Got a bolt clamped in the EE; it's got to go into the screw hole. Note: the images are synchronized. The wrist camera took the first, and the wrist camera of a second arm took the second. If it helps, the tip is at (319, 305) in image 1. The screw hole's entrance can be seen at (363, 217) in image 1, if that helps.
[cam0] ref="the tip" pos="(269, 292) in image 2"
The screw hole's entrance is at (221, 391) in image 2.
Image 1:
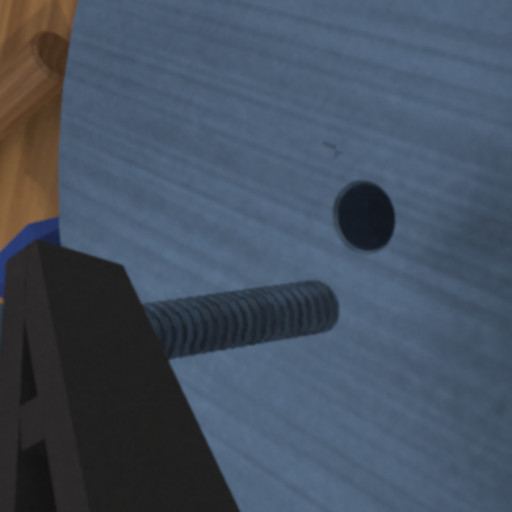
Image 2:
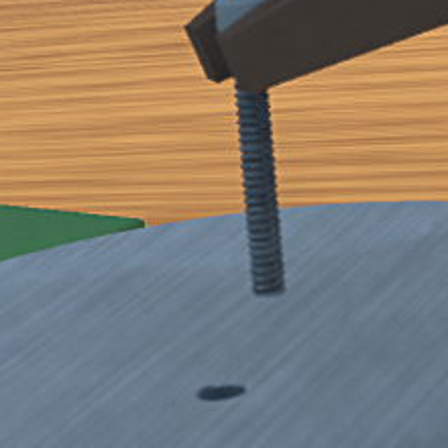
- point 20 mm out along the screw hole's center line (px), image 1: (196, 219)
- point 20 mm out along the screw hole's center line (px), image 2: (197, 221)
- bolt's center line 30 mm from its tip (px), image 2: (246, 26)
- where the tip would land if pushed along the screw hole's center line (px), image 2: (280, 376)
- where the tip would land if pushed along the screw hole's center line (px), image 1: (399, 299)
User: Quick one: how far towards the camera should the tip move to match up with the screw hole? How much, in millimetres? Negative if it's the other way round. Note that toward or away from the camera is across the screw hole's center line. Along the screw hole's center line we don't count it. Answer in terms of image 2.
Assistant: 2.2
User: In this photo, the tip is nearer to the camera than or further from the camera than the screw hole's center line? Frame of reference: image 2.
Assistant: further
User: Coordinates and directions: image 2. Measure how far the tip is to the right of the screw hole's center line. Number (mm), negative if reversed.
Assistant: 6.8
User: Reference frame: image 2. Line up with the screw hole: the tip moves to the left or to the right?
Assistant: left
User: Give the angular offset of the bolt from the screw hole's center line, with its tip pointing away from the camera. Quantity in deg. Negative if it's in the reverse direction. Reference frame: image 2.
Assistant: 1
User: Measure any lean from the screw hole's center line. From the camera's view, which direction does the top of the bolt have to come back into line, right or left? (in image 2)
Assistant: Left
